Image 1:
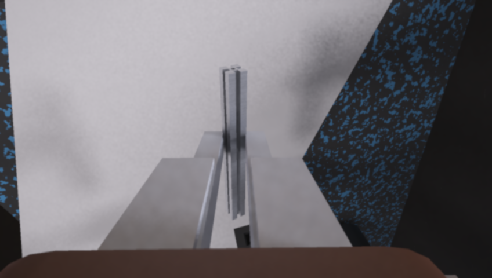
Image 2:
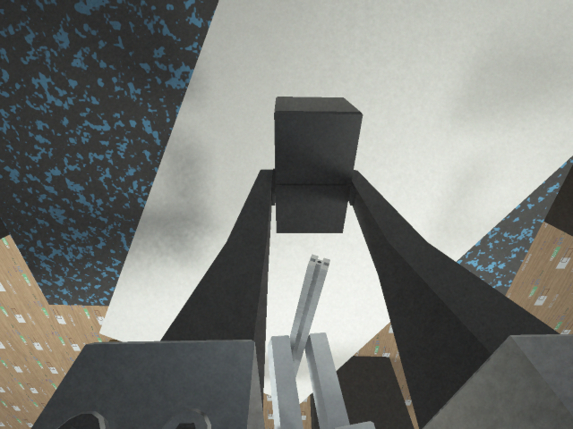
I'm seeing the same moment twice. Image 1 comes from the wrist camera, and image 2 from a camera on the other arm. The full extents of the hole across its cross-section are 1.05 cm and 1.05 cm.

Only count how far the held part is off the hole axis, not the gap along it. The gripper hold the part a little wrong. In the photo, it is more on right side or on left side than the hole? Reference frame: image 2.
Right side
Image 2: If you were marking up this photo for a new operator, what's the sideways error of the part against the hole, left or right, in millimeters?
Right, 7.8 mm
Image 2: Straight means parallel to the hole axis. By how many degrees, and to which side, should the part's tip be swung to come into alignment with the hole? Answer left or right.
8 degrees, left
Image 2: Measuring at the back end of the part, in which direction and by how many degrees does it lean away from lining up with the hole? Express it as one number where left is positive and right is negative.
+8°
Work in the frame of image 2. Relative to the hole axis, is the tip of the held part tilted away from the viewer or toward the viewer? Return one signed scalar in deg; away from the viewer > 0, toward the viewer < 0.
9
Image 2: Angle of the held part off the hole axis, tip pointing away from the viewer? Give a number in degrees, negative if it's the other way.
9
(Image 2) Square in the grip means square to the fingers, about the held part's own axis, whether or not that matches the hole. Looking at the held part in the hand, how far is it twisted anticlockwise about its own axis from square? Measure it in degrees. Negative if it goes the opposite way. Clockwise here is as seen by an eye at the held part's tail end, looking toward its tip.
29
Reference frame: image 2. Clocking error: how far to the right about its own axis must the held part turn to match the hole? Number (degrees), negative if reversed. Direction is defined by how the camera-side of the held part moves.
19
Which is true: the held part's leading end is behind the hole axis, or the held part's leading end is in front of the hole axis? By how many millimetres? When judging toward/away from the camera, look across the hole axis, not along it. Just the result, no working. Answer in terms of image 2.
behind, 1.6 mm
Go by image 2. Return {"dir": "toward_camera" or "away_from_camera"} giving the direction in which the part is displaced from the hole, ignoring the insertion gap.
{"dir": "away_from_camera"}
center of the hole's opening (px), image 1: (252, 237)
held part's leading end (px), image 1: (235, 212)
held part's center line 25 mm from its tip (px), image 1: (235, 187)
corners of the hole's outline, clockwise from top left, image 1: (244, 233), (257, 230), (260, 240), (247, 244)
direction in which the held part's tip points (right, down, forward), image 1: [-0.01, 0.82, 0.58]
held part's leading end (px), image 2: (319, 262)
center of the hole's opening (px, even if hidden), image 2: (306, 214)
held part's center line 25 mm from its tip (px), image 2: (309, 299)
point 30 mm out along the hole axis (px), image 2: (303, 264)
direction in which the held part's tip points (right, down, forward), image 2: [0.17, -0.89, -0.43]
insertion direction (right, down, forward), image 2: [0.02, -0.83, -0.56]
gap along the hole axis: 28.8 mm
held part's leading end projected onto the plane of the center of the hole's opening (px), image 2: (324, 214)
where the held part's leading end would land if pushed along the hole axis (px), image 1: (242, 239)
